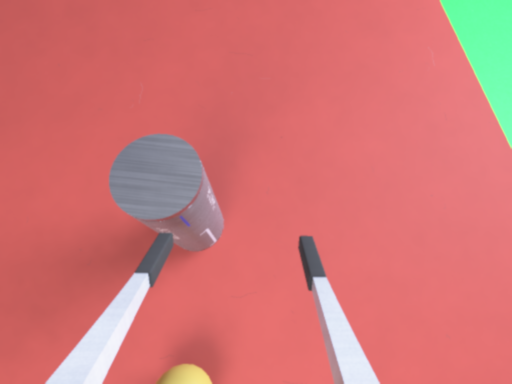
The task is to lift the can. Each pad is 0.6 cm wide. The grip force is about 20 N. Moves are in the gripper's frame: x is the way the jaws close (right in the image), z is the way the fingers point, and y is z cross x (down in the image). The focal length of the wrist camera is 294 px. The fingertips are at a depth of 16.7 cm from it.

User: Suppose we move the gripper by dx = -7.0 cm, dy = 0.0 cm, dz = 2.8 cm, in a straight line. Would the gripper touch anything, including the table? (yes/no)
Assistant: yes

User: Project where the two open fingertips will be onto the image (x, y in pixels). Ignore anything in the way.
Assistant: [78, 214] and [187, 216]
